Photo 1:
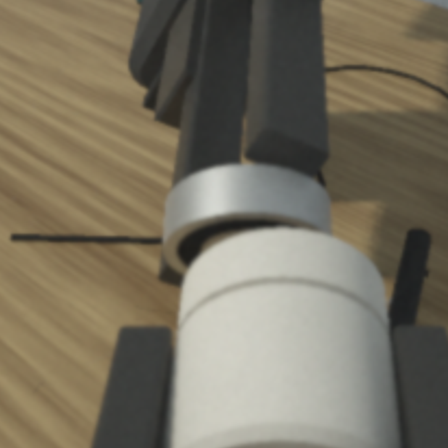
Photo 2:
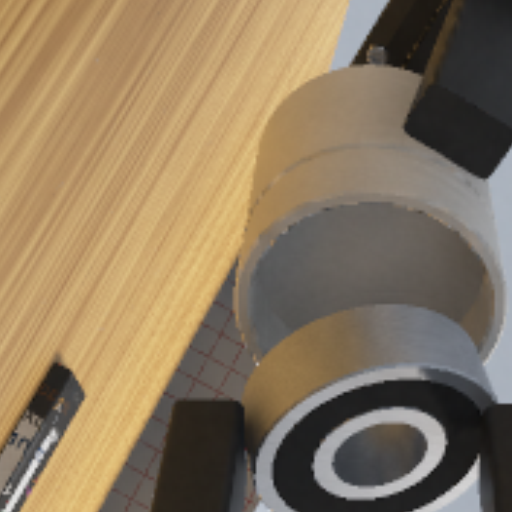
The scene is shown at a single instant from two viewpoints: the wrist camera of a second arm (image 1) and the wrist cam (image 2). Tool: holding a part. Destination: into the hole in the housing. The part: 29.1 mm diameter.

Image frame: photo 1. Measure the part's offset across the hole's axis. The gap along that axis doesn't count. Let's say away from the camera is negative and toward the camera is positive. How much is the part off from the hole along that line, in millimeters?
+2.1 mm

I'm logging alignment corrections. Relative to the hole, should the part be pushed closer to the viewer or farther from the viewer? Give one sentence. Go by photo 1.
It should be pushed farther from the viewer.

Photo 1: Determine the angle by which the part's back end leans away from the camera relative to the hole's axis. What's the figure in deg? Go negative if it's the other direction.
-16

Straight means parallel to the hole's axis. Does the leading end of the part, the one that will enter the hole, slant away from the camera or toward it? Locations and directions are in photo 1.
away

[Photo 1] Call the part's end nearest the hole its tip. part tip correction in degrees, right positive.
-2

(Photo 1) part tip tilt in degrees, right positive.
2

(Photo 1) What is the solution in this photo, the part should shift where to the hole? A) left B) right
B

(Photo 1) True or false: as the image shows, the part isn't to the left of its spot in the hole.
False
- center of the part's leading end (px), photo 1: [248, 252]
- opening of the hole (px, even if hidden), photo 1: [283, 296]
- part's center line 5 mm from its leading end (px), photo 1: [248, 226]
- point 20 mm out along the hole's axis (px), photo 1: [284, 211]
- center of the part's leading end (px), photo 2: [361, 393]
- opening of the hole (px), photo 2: [370, 308]
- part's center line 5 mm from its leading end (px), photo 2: [371, 427]
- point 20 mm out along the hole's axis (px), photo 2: [370, 422]
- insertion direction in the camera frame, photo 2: [0.03, -0.44, 0.90]
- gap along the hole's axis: 7.9 mm
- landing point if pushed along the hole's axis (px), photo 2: [362, 350]
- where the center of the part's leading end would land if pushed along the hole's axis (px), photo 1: [246, 287]
